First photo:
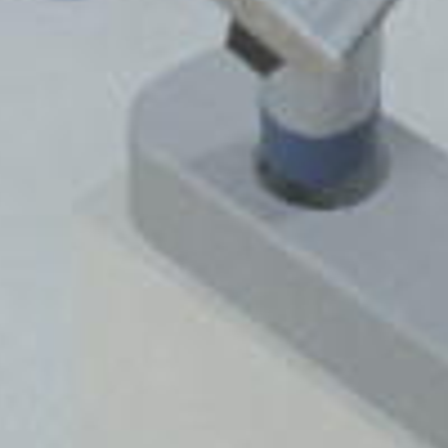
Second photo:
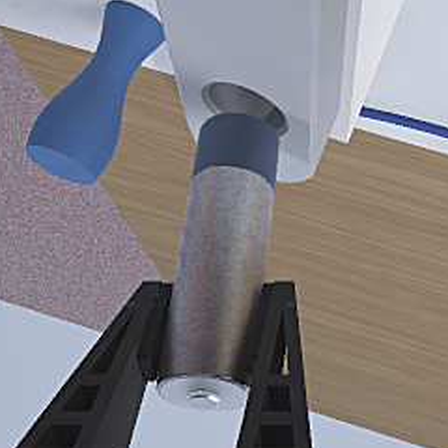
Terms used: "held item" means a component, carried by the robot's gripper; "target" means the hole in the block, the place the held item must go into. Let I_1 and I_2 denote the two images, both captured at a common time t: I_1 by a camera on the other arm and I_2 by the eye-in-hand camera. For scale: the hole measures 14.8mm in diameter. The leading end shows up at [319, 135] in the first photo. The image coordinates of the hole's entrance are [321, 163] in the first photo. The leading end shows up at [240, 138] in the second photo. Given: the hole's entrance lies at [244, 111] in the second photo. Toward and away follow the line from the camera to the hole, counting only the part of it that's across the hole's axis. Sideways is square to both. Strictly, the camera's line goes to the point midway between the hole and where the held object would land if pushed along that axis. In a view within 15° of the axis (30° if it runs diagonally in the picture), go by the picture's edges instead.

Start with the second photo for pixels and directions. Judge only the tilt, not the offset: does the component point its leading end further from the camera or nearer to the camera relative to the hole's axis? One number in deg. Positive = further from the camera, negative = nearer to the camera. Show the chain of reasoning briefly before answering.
If it were straight, the component would be seen about 65° from end-on
It's seen about 50° from end-on
Its rear end leans 65 - 50 = 15° nearer to the camera, so its leading end points further from the camera
Answer: 15

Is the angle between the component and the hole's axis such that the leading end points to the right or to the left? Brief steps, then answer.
Leading end at [240, 138]
50 mm back along its center line: [204, 395]
If it were straight, that would be at [124, 398]
The difference has a component of 69.3 px to the right
At about 6.64 px/mm, that's 69.3 / 6.64 = 10.4 mm
Its rear end leans asin(10.4 / 50) = 12° that way, so its leading end points to the left
Answer: Left
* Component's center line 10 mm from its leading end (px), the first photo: [319, 92]
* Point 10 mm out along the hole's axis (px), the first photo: [325, 100]
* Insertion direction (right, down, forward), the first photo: [-0.01, 0.71, 0.70]
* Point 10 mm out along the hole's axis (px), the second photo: [224, 156]
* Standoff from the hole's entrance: 5.8 mm
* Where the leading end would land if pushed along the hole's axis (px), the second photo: [251, 112]
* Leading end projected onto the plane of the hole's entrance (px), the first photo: [316, 171]
